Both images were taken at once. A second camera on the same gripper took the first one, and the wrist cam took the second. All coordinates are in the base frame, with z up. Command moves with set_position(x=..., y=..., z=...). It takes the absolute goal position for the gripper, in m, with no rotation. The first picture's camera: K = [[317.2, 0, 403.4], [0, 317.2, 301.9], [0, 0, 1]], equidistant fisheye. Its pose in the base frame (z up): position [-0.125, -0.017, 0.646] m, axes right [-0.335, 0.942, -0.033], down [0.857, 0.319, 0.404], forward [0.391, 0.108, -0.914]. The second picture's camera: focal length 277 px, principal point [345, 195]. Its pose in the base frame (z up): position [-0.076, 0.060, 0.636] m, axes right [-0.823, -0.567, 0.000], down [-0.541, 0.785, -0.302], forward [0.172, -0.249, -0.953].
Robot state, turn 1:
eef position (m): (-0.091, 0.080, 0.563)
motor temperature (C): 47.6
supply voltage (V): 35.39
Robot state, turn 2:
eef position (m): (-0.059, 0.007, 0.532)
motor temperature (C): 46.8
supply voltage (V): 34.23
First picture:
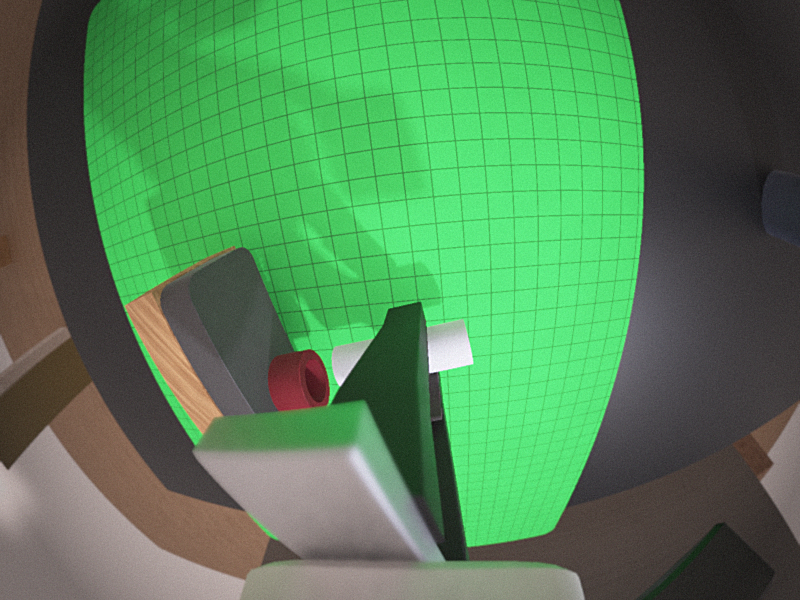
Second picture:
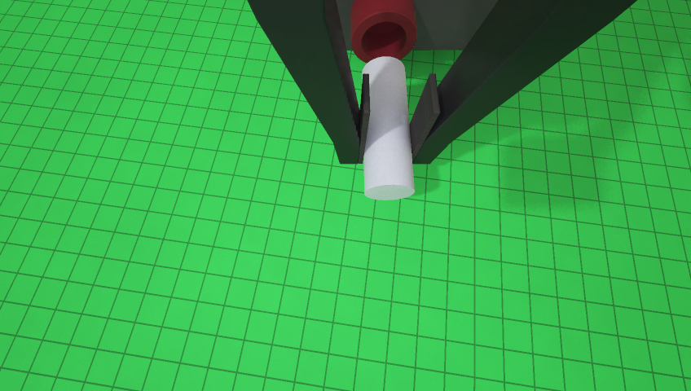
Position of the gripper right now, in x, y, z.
(-0.059, 0.007, 0.532)
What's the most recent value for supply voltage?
34.23 V
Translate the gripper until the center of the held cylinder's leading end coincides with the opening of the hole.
set_position(x=-0.053, y=-0.001, z=0.539)
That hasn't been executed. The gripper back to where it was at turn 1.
set_position(x=-0.091, y=0.080, z=0.563)
